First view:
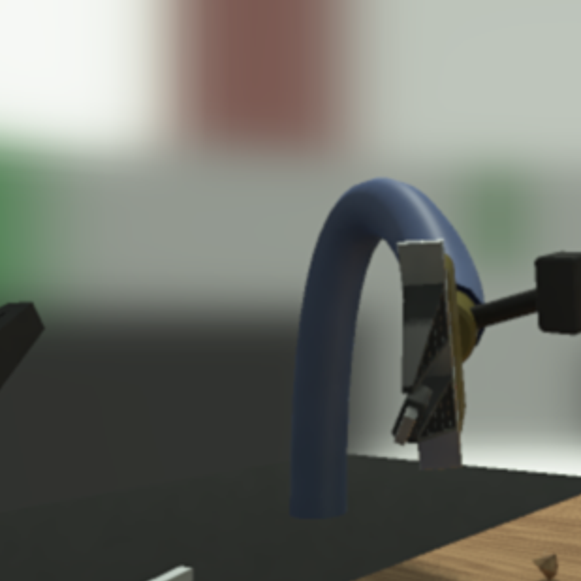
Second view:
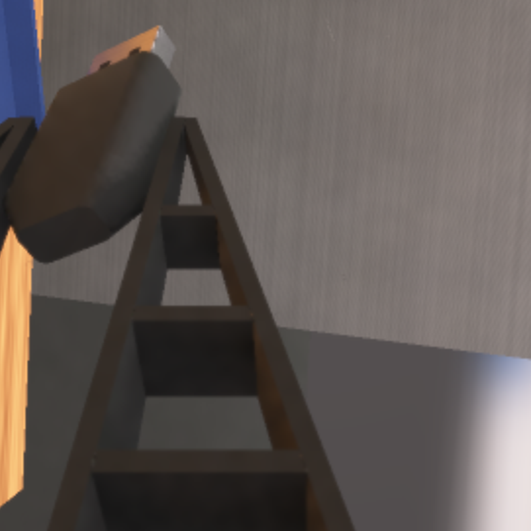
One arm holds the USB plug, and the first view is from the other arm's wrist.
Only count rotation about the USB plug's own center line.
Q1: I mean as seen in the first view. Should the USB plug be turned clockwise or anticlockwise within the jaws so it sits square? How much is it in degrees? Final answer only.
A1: 27° anticlockwise

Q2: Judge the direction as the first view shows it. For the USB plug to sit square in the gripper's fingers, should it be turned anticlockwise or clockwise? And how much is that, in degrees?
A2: 27° anticlockwise

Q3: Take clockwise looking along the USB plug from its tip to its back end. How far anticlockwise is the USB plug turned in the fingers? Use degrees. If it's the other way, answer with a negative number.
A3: -27

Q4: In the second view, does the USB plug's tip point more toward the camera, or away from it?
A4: Away
